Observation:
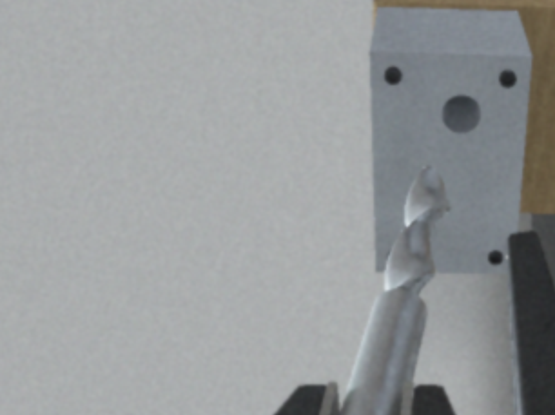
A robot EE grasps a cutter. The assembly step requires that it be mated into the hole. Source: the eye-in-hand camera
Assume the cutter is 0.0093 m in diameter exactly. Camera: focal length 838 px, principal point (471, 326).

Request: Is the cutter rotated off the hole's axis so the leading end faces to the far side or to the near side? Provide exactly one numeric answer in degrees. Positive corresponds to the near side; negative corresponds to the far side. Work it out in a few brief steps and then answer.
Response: Leading end at (434, 184)
50 mm back along its center line: (395, 330)
If it were straight, that would be at (436, 318)
The difference has a component of 11.1 px to the far side
At about 4.99 px/mm, that's 11.1 / 4.99 = 2.2 mm
Its tail end leans asin(2.2 / 50) = 3° that way, so its leading end points to the near side
Answer: 3
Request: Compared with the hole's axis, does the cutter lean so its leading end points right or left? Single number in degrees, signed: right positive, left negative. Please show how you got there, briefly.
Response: Leading end at (434, 184)
50 mm back along its center line: (395, 330)
If it were straight, that would be at (436, 318)
The difference has a component of 42.0 px left
At about 6.1 px/mm, that's 42.0 / 6.1 = 6.9 mm
Its tail end leans asin(6.9 / 50) = 8° that way, so its leading end points right
Answer: 8
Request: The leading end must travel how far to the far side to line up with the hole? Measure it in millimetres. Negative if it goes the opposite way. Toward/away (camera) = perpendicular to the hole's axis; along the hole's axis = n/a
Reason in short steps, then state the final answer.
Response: Leading end at (434, 184), hole at (461, 114)
Gap along the axis ≈ 36.6 mm
Pushed straight in, it lands at (433, 119)
Its miss has a component of 4.0 px to the far side
Scale that way ≈ 3.88 px/mm
Offset = 4.0 / 3.88 = 1.0 mm
Answer: -1.0
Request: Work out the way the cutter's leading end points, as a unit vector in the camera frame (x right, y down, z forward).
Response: [0.09, -0.61, 0.78]
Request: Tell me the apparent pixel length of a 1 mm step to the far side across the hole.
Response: 3.9
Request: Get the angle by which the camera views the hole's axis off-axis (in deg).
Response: 21 deg
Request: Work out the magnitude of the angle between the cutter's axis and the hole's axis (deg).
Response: 8 deg
